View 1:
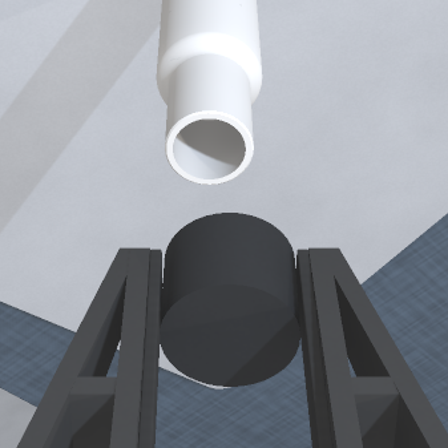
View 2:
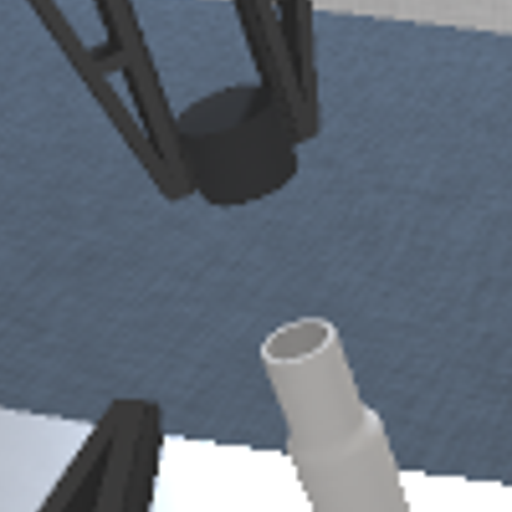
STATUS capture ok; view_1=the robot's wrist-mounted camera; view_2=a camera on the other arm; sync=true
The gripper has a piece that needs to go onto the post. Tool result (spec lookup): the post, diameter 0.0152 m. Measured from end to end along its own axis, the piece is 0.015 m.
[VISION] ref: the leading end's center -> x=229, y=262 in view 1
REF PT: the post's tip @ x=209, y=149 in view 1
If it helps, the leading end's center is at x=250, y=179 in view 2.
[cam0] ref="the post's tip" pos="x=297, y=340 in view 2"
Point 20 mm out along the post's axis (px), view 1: x=209, y=220
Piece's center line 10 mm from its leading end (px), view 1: x=229, y=310
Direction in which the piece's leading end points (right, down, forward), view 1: [0.02, -0.54, 0.84]
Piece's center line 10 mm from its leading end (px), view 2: x=233, y=132
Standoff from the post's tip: 34 mm
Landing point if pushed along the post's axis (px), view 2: x=304, y=328
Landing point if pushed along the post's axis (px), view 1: x=226, y=135
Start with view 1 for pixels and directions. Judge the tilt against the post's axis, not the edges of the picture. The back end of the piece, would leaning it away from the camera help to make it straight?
No
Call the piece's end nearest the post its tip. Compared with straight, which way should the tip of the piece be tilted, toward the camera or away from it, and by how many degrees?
Away from the camera, 2°
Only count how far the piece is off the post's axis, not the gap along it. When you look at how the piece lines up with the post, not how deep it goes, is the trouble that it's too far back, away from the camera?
No
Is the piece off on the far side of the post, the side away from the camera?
No
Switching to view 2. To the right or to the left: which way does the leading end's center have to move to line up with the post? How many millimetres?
Left, 2 mm
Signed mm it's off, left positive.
-2 mm
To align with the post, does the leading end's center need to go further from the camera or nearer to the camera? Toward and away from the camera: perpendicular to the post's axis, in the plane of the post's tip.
Nearer
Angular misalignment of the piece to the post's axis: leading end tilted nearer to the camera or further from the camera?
Further
